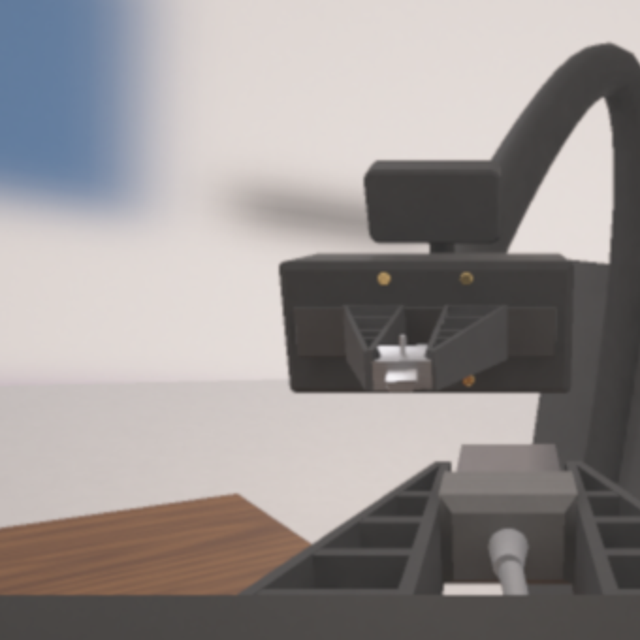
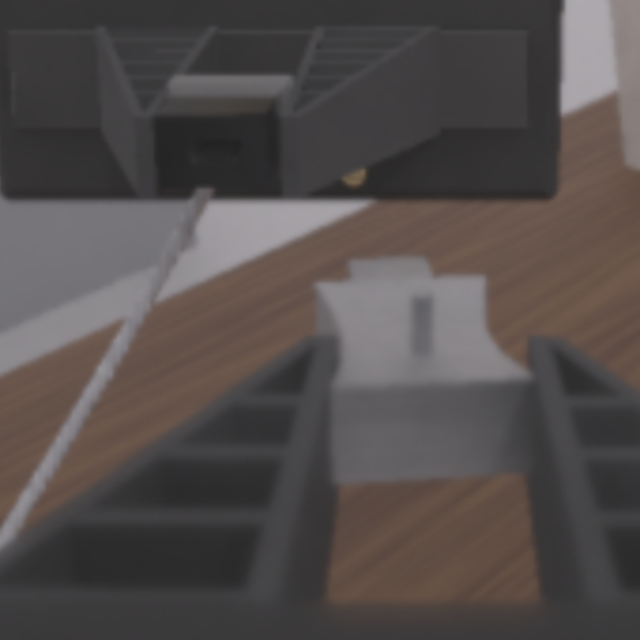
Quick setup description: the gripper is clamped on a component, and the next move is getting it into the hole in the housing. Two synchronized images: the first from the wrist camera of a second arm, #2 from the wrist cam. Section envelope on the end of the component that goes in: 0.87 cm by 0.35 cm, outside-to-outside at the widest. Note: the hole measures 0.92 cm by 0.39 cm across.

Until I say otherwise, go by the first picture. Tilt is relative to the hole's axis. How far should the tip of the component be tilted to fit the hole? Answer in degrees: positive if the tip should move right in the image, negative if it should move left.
-7°

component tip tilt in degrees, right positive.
7

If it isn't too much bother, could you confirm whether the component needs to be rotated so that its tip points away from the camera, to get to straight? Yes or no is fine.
Yes

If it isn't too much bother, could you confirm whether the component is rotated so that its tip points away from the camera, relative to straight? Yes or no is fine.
No

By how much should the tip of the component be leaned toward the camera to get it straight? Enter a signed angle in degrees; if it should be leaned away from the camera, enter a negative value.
-3°

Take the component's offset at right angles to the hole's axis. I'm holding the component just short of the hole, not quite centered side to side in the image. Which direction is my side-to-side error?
Leftward.
